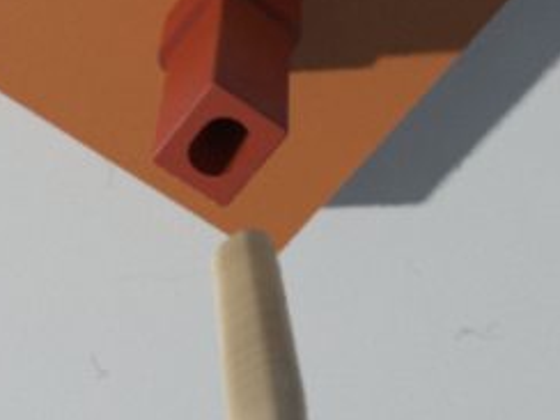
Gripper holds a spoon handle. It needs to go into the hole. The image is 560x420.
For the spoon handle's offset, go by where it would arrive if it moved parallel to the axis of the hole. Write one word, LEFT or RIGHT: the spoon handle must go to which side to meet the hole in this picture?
LEFT

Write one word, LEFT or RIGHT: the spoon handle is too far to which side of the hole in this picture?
RIGHT

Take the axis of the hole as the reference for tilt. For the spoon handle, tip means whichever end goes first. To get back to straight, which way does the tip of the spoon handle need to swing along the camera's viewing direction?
Toward the camera

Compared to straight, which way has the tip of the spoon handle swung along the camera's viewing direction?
Away from the camera

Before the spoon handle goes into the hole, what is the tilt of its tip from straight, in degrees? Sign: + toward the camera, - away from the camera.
-8°

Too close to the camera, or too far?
Too far.

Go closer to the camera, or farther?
Closer.

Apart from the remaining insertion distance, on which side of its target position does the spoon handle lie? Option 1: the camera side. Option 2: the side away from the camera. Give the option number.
2

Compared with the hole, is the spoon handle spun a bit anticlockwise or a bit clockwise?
clockwise

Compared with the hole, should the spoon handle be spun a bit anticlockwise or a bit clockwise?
anticlockwise

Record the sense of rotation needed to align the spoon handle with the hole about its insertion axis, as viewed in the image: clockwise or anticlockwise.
anticlockwise

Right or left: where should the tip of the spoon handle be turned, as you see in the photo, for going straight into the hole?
right

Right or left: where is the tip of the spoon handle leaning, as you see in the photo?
left

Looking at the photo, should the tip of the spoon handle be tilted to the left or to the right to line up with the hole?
To the right.
